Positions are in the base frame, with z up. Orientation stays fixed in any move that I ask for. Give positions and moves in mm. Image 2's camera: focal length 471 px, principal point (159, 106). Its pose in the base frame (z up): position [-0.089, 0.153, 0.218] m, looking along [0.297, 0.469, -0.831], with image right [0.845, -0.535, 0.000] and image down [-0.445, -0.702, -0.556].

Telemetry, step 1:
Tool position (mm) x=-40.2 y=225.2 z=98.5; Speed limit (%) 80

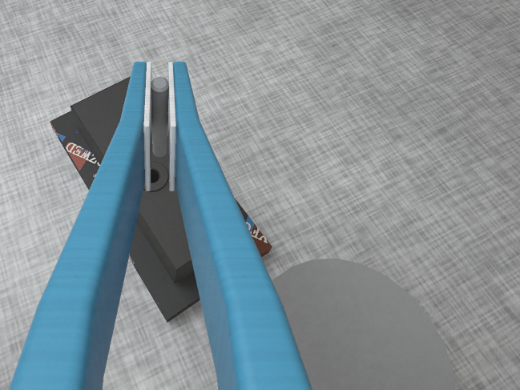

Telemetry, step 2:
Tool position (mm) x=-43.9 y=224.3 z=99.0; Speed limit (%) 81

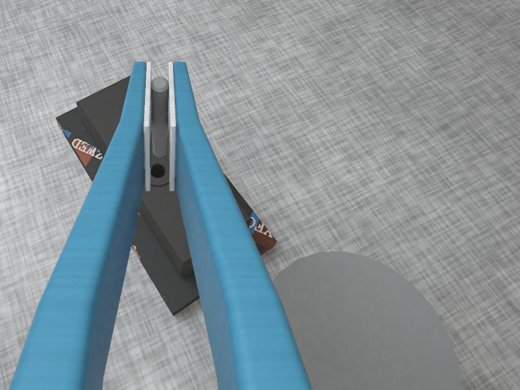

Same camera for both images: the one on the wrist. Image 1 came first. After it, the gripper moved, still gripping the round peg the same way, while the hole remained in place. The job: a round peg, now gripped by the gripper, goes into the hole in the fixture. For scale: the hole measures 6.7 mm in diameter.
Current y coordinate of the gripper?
224.3 mm

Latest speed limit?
81%

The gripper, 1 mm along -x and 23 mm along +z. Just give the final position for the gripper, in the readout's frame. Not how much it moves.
x=-44.9 y=224.3 z=122.0
